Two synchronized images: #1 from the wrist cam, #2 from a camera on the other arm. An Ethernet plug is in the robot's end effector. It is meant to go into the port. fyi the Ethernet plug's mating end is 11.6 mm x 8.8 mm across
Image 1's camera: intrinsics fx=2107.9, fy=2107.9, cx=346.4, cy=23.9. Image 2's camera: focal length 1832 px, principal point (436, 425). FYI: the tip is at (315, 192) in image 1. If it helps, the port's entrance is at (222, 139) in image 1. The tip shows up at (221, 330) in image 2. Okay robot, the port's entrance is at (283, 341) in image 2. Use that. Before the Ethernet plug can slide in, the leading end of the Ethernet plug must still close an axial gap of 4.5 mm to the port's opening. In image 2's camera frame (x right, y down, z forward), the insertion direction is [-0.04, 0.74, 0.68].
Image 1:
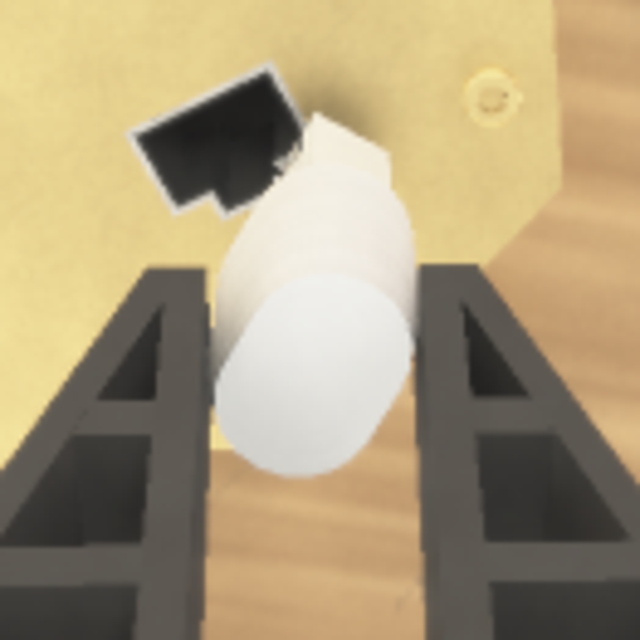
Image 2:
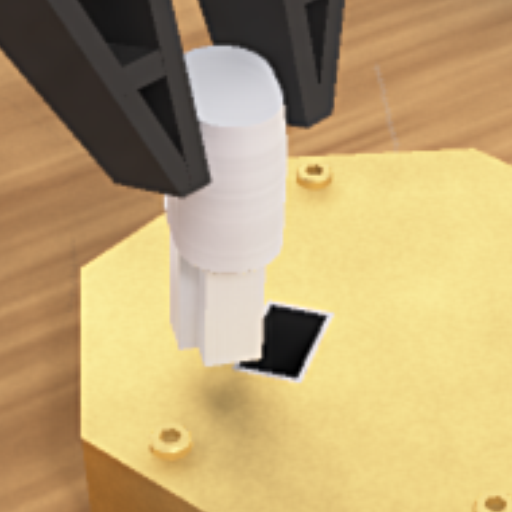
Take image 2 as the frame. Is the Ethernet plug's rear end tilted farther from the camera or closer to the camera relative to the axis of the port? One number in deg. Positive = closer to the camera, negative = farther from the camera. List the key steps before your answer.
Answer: Tip at (221, 330)
30 mm back along its center line: (226, 118)
If it were straight, that would be at (209, 109)
The difference has a component of 8.3 px closer to the camera
At about 5.29 px/mm, that's 8.3 / 5.29 = 1.6 mm
Its rear end leans asin(1.6 / 30) = 3° that way, so its tip points farther from the camera
So: +3
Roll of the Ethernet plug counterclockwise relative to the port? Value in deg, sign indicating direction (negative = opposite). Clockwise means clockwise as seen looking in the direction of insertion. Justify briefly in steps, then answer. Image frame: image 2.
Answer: Across its tip, its midline runs from (183, 335) to (258, 325)
Matched to the port, that would run from (185, 321) to (257, 339)
So it's rolled about 33° counterclockwise
So: +33
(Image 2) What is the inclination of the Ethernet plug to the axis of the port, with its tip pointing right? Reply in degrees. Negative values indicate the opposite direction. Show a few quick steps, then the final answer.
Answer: Tip at (221, 330)
30 mm back along its center line: (226, 118)
If it were straight, that would be at (209, 109)
The difference has a component of 16.1 px right
At about 9.63 px/mm, that's 16.1 / 9.63 = 1.7 mm
Its rear end leans asin(1.7 / 30) = 3° that way, so its tip points left
So: -3
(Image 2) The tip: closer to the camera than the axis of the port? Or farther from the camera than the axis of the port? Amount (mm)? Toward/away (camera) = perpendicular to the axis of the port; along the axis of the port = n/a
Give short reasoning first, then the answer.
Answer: Image 2: tip at (221, 330), port at (283, 341)
Image 1: tip at (315, 192), port at (222, 139)
Let g be the gap along the axis, d the offset away from image 2's camera, and s the offset to the right in image 2
s ≈ -7.3 mm
In image 2 it looks 1.4 mm out along the axis: 0.77 g + 0.64 d + 0.01 s = 1.4
In image 1 it looks 7.7 mm across the axis (right is positive): -0.59 d - 0.81 s = 7.7
Solving: g = 4.4 mm, d = -3.0 mm
So: Closer, 3.0 mm
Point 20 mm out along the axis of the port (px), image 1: (210, 248)
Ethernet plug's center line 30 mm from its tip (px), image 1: (313, 349)
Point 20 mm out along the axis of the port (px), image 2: (280, 203)
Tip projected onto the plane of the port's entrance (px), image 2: (222, 360)
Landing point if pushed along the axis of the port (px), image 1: (315, 169)
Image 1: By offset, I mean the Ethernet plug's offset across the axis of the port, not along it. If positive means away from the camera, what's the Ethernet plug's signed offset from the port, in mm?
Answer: +2.2 mm
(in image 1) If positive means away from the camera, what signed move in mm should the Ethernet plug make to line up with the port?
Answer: -2.2 mm
